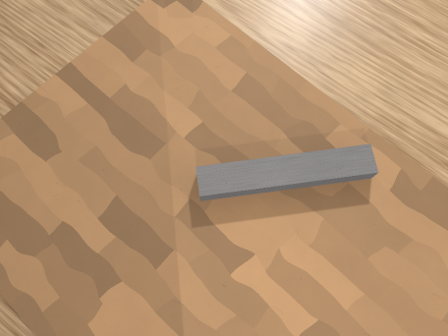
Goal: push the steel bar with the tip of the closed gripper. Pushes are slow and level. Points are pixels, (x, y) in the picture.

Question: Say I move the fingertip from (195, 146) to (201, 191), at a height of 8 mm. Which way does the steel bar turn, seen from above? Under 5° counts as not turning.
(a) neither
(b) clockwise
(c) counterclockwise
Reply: c
